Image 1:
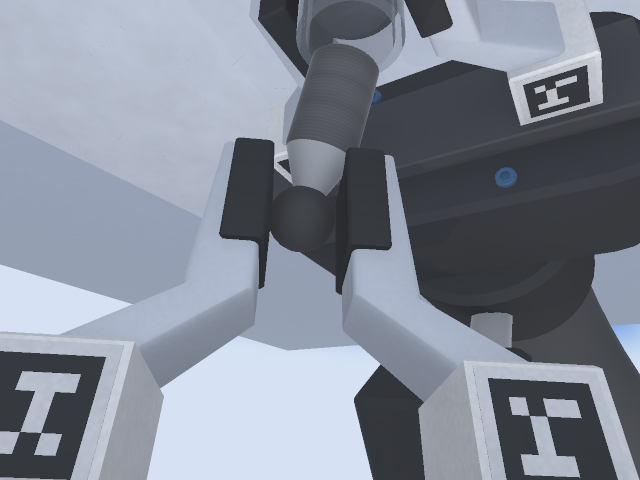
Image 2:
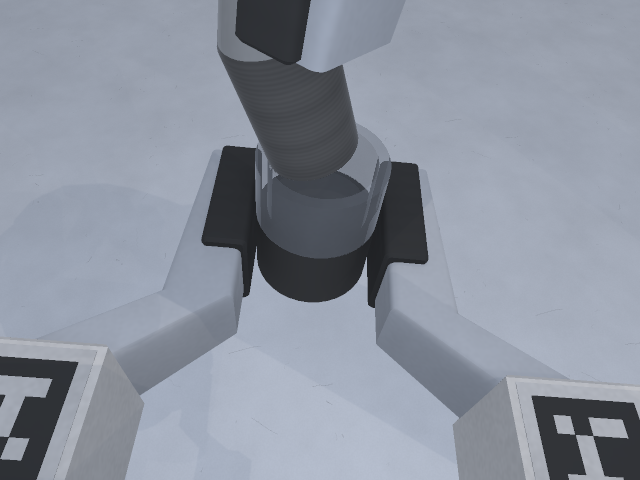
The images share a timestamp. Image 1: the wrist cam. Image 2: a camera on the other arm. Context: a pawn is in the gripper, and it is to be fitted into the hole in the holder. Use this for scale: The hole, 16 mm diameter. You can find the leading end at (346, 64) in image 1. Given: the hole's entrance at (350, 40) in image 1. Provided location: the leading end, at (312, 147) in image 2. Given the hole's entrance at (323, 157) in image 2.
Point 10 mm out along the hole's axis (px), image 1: (349, 82)
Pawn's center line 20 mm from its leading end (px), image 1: (317, 164)
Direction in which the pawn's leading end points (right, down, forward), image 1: [0.26, -0.94, 0.21]
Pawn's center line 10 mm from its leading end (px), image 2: (292, 87)
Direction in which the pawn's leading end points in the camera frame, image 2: [0.22, 0.54, 0.81]
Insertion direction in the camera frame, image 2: [-0.09, 0.61, 0.79]
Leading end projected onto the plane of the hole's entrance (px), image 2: (310, 165)
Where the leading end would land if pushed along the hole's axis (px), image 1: (346, 50)
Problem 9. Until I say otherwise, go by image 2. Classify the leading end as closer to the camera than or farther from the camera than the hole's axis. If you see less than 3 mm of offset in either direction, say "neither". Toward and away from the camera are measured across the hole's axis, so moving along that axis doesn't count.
neither
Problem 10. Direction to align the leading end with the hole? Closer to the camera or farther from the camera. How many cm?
0.2 cm farther
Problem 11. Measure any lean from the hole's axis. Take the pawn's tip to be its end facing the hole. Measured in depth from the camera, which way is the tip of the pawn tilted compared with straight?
Away from the camera
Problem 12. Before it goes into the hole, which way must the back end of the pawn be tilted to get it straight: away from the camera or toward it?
The back end must be tilted 6° away from the camera.
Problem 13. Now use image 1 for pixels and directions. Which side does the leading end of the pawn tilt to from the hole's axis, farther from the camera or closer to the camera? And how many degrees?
13° closer
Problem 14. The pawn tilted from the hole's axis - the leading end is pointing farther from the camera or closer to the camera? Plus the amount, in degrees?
13° closer
